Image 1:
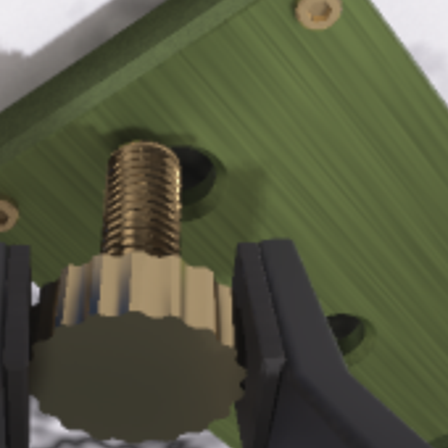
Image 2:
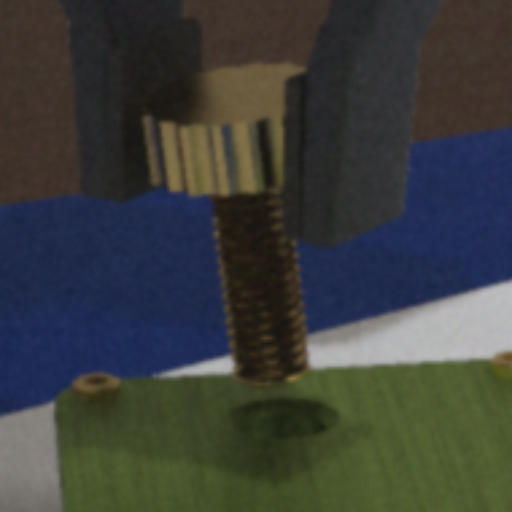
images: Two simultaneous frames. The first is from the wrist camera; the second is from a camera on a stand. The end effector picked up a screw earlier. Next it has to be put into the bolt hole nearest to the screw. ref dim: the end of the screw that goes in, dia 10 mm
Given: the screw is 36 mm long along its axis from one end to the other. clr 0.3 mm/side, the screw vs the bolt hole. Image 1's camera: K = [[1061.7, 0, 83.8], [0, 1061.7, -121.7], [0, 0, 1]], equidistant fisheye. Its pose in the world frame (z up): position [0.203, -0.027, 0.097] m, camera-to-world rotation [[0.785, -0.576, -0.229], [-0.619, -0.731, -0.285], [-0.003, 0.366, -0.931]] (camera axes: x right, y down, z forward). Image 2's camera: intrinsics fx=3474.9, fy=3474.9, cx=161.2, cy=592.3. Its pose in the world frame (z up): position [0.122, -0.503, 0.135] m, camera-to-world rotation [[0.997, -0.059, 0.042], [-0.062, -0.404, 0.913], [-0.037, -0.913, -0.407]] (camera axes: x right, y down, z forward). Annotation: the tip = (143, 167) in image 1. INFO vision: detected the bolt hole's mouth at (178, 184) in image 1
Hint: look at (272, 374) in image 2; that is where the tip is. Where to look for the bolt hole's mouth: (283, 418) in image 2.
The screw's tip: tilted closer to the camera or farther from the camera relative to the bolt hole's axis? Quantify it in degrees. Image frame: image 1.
closer, 3°
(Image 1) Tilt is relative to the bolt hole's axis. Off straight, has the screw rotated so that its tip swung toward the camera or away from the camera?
Toward the camera
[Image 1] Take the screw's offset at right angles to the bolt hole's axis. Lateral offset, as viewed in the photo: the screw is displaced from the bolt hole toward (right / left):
Left
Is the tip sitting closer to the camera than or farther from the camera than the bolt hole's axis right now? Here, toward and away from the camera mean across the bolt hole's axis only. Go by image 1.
closer
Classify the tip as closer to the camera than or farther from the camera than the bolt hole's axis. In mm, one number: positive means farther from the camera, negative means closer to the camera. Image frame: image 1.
-6.0
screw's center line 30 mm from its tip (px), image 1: (136, 339)
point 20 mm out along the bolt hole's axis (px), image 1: (189, 283)
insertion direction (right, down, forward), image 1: [0.00, -0.37, 0.93]
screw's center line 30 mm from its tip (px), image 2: (243, 144)
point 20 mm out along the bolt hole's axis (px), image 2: (279, 263)
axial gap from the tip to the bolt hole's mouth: 3.0 mm
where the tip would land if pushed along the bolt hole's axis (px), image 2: (272, 397)
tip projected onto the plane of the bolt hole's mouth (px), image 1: (142, 153)
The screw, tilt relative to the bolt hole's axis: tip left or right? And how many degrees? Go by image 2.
right, 5°
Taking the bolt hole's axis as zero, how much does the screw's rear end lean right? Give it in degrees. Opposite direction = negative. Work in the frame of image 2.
-5
